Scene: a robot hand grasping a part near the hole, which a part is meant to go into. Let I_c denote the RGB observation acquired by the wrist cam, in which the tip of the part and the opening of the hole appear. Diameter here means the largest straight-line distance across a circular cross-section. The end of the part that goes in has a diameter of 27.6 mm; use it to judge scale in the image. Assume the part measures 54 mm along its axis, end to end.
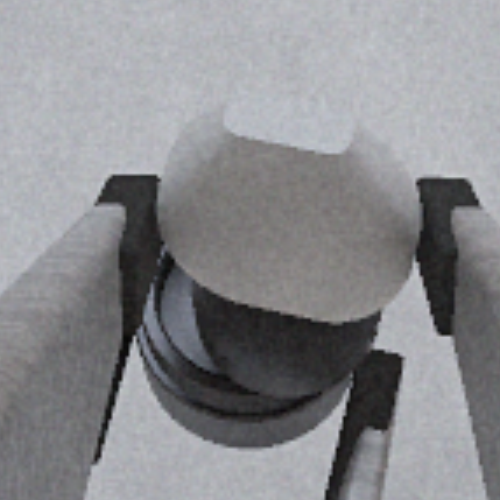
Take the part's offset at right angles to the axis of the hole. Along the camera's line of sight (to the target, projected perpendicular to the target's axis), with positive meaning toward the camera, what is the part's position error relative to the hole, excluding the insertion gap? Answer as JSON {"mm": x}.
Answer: {"mm": 4.2}
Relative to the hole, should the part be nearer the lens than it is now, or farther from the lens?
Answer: Farther
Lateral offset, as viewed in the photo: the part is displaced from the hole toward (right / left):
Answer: Right
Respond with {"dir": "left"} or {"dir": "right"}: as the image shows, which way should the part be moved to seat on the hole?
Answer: {"dir": "left"}
